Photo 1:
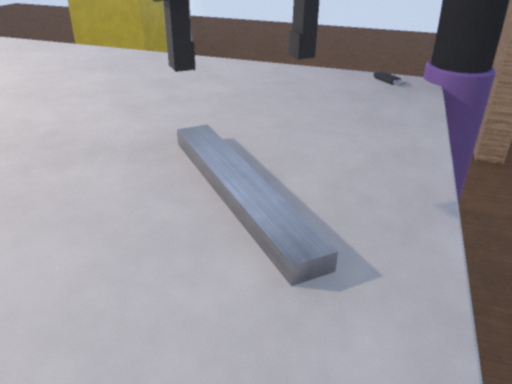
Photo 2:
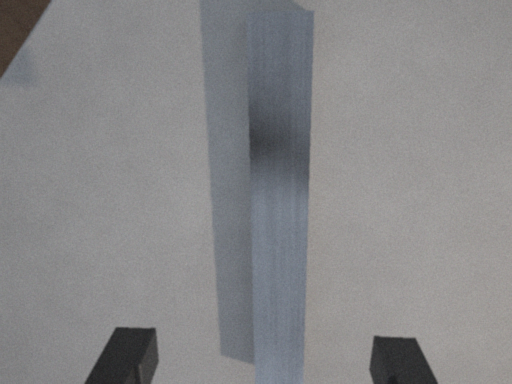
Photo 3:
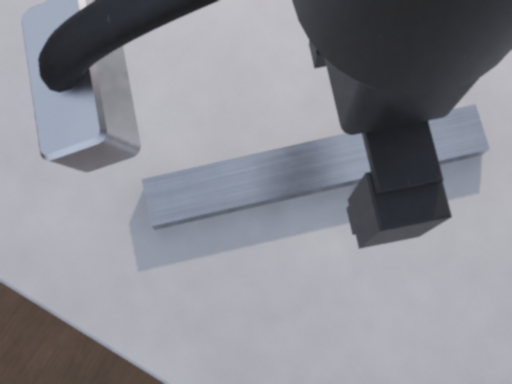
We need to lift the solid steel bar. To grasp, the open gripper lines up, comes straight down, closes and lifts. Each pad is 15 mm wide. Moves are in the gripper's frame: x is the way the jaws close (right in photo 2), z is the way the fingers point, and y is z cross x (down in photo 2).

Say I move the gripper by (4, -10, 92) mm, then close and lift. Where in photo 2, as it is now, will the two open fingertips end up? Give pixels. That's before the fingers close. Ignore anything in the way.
(208, 215) and (341, 219)

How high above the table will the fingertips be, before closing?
8 mm

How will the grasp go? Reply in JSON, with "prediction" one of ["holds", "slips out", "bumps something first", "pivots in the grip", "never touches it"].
{"prediction": "holds"}

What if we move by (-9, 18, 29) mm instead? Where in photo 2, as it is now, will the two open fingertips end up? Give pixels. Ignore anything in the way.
(158, 330) and (329, 336)
